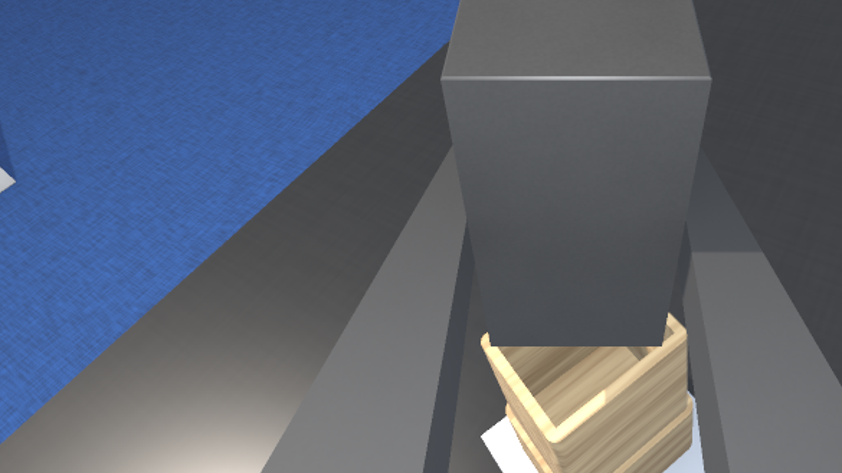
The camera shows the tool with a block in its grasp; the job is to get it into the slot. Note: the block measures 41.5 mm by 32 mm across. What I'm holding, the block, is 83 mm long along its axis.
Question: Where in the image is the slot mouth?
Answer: x=582, y=336
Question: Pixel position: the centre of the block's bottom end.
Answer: x=576, y=289
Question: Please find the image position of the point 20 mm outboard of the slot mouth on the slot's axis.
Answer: x=573, y=299
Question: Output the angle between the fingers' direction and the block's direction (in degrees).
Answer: 90°
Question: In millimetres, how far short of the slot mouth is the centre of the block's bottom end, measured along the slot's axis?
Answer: 28.0 mm
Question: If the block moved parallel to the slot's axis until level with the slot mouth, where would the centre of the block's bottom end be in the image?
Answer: x=587, y=342
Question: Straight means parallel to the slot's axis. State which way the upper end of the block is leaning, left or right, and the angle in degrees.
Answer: Right, 7 degrees
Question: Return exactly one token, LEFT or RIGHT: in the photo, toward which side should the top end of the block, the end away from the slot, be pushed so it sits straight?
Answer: LEFT
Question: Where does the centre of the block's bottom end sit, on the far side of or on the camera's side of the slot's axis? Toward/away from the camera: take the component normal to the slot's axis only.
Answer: camera's side
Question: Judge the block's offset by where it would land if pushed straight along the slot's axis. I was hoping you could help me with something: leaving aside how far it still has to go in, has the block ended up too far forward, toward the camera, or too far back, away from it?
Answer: forward
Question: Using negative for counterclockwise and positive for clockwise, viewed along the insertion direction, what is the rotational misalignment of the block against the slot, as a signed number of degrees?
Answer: +37°
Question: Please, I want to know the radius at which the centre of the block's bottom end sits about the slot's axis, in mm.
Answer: 2.6 mm
